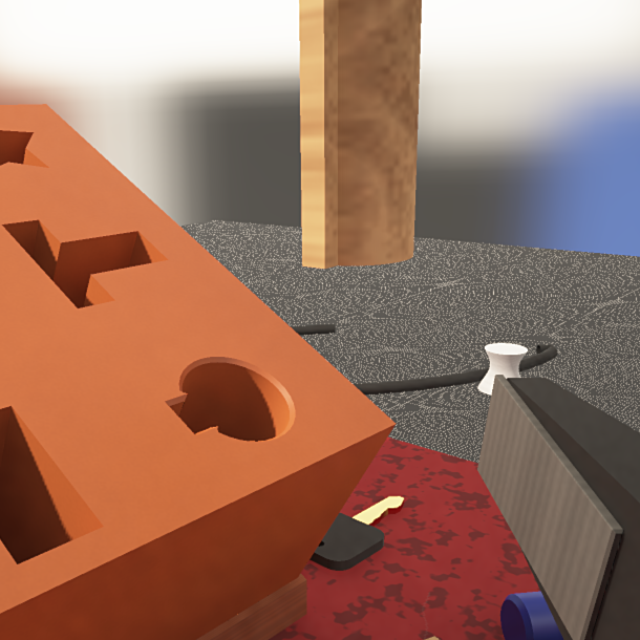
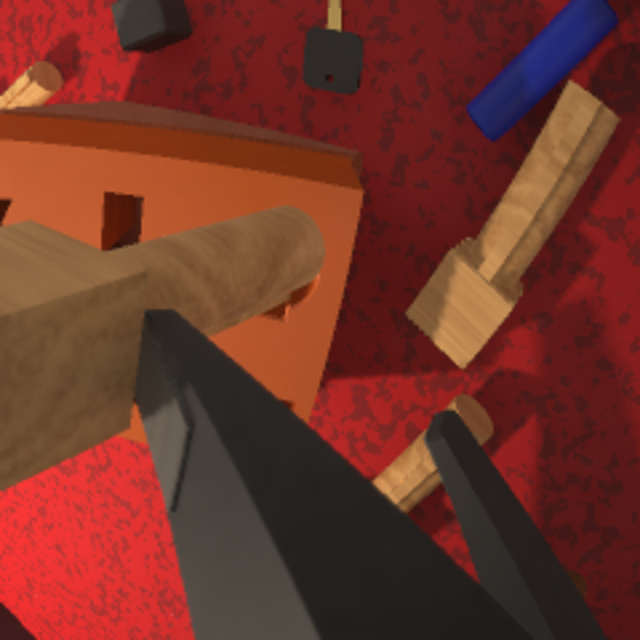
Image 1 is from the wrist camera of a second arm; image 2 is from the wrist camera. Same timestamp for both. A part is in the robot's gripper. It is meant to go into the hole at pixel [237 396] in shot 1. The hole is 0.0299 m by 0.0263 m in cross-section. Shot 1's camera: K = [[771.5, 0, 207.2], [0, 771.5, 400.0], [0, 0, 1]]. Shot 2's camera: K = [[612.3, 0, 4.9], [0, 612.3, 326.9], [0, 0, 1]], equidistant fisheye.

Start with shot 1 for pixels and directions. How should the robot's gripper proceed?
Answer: Swing the part's tail end 25.2 deg to the right and 15.6 deg nearer to the camera, pivoting on its leading end. Shift the part 11.2 mm to the left and 17.6 mm nearer to the camera. Then slide it straight in.
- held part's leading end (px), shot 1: [358, 256]
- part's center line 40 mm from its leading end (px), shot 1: [361, 56]
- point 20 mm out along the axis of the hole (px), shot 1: [267, 329]
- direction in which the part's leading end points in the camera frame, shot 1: [0.06, 0.94, 0.34]
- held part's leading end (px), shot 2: [289, 246]
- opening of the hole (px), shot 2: [280, 272]
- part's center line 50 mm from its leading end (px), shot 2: [175, 287]
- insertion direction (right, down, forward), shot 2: [0.44, -0.41, 0.80]
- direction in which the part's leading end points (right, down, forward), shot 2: [0.82, -0.27, 0.50]
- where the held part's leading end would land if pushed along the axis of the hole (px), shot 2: [291, 215]
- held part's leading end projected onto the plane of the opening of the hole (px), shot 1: [299, 376]
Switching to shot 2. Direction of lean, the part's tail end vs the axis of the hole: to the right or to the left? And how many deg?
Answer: left, 29.3 deg
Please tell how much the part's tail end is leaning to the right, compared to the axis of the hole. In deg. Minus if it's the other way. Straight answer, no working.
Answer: -29.3
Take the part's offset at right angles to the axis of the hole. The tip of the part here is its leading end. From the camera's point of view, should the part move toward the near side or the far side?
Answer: Toward the far side.
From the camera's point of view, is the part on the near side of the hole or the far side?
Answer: The near side.
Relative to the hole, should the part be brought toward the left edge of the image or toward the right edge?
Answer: It should be brought toward the left edge.
